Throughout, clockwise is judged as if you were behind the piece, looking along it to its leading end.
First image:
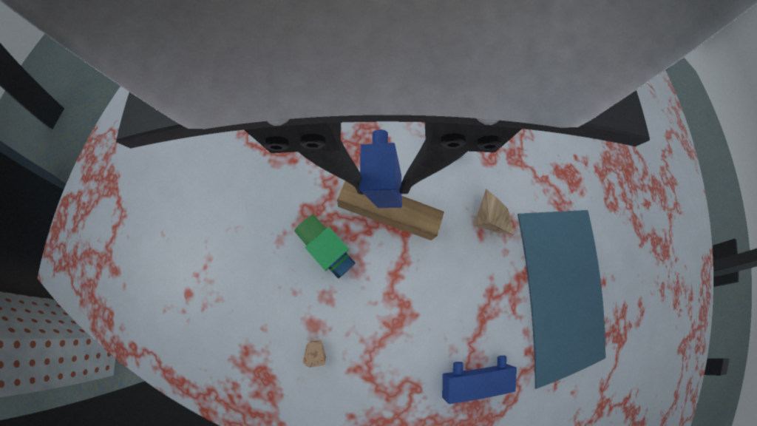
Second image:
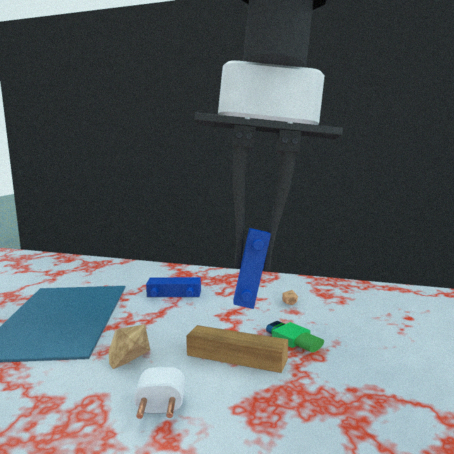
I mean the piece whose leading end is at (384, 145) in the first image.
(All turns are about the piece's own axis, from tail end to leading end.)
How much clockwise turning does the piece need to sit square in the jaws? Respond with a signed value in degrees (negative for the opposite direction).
7
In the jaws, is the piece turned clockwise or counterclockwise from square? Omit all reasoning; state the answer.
counterclockwise
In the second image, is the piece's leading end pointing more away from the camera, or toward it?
toward
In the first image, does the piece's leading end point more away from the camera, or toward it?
away
